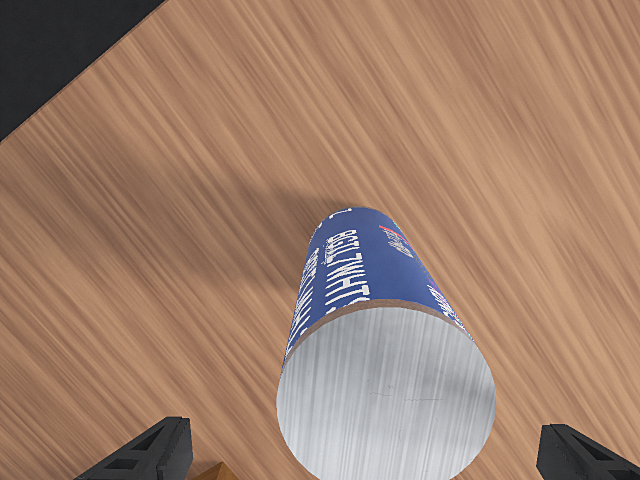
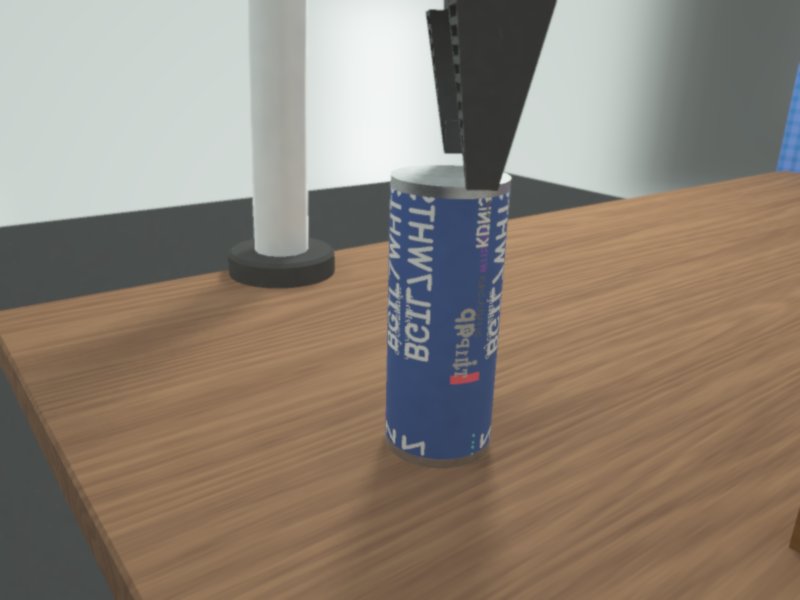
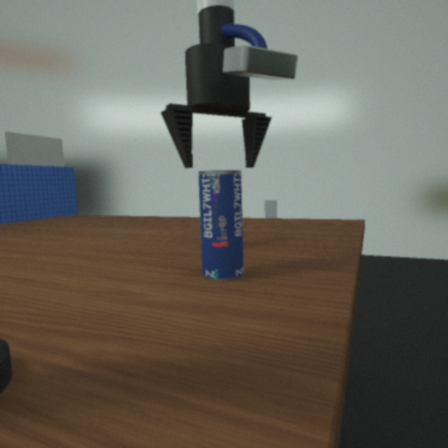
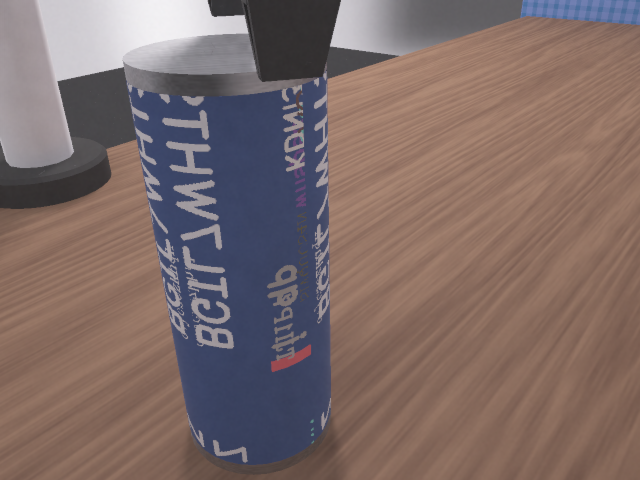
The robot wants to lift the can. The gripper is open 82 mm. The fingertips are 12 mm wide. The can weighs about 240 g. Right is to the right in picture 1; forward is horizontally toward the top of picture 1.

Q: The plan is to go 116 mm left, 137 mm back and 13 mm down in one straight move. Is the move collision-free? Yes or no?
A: Yes
